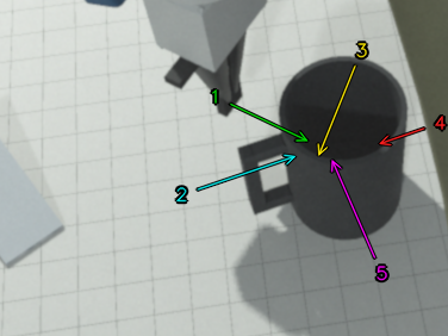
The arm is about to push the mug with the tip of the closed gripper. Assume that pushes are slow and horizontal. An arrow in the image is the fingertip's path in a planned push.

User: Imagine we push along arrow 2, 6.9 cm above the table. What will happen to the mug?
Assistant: It slides along with almost no turn.
